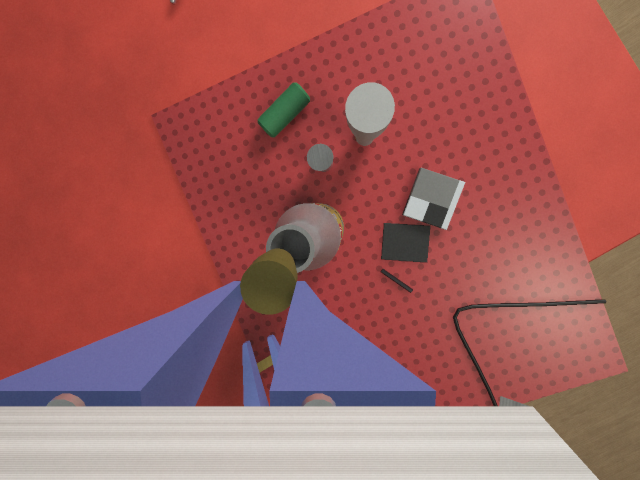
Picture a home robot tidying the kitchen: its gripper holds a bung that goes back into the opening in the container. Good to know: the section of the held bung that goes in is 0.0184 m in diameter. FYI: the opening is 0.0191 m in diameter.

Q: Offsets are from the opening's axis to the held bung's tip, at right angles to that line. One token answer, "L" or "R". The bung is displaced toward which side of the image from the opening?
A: L
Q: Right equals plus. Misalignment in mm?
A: -2.0 mm
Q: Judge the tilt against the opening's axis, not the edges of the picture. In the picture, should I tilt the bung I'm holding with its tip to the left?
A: No
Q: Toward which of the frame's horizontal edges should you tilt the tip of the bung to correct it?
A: Toward the bottom edge
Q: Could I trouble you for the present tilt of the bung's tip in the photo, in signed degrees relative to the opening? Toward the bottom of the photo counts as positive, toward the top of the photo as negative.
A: -6°
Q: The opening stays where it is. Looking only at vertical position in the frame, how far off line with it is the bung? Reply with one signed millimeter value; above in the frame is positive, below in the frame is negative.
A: -4.4 mm
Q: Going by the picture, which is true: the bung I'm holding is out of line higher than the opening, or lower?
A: lower
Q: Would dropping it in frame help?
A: No
